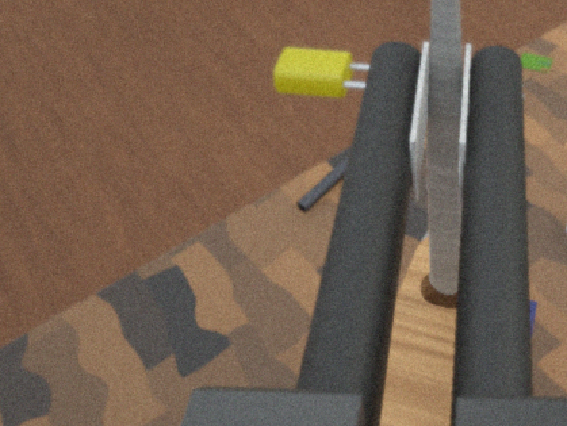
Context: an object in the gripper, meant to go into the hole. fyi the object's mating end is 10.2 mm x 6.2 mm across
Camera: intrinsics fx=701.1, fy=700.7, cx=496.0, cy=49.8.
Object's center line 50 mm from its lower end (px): [446, 175]
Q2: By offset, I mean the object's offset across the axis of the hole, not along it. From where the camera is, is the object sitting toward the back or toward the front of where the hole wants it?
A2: front
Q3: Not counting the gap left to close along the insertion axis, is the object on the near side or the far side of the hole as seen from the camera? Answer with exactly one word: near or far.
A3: near
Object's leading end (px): [446, 288]
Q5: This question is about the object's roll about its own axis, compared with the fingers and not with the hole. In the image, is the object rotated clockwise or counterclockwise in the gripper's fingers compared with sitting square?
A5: clockwise
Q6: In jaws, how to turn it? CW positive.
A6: -13.7°
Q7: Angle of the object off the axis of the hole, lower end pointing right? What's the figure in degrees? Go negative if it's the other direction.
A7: 0.4
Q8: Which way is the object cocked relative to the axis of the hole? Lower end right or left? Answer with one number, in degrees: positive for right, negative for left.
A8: 0.4
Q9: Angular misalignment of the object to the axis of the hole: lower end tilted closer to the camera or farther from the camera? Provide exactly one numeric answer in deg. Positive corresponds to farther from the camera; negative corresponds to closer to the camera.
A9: -1.6
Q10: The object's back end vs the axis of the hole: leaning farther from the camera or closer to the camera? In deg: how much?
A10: Farther, 1.6 degrees
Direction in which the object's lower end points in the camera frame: [-0.04, 0.79, 0.61]
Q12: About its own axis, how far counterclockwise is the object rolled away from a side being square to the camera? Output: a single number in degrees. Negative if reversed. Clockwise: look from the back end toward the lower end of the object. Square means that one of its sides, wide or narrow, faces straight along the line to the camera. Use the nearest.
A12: -17.4
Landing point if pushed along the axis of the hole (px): [446, 294]
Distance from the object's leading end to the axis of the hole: 2 mm
